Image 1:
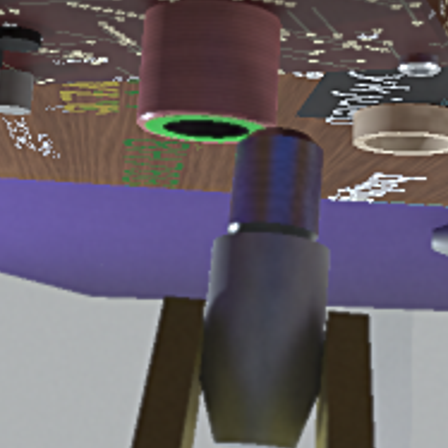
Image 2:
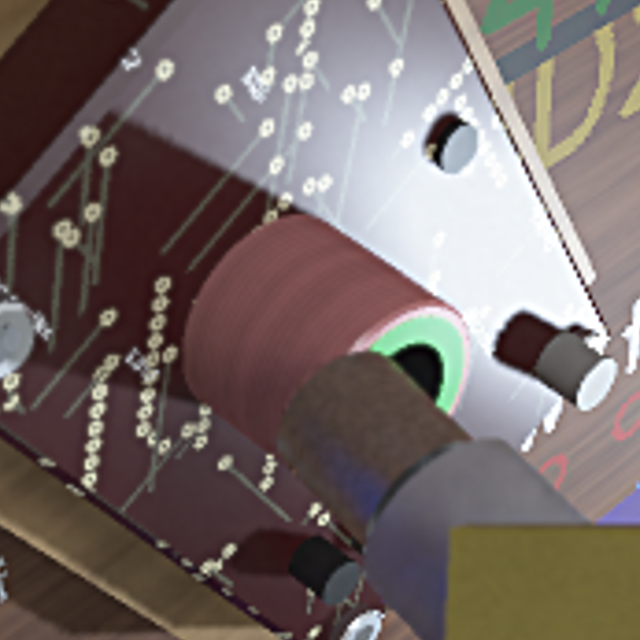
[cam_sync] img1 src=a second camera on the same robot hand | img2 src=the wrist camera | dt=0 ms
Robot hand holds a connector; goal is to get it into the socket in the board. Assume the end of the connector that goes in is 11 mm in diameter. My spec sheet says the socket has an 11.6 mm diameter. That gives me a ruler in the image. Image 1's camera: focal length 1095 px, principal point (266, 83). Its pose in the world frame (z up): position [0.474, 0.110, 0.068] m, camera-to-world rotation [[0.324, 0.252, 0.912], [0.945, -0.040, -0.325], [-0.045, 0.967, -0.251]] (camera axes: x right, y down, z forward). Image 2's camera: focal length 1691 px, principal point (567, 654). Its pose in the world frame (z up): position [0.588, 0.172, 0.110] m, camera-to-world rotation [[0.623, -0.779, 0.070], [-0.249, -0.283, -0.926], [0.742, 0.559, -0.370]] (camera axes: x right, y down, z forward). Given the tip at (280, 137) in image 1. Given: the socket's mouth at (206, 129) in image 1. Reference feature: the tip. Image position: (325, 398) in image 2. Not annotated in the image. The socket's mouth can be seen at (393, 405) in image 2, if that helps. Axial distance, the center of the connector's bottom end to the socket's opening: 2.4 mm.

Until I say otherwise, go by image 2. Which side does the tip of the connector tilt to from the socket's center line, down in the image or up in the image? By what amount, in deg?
Up, 8°
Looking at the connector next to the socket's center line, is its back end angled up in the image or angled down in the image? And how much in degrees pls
Down, 8°
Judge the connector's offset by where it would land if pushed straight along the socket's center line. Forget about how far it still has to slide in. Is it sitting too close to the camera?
Yes
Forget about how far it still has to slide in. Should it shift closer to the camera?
No
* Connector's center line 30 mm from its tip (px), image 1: (259, 384)
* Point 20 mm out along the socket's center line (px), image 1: (197, 281)
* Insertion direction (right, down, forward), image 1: [0.05, -0.97, 0.25]
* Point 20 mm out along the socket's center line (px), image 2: (577, 537)
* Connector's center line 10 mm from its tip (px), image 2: (408, 482)
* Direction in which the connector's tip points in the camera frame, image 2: [-0.65, -0.66, 0.38]
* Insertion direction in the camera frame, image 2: [-0.74, -0.56, 0.37]
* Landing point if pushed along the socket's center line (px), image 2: (302, 382)
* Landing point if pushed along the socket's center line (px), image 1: (281, 119)
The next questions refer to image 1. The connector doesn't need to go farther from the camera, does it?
Yes, it does.
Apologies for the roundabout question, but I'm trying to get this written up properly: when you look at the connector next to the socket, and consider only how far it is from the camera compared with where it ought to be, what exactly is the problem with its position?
It's too close to the camera
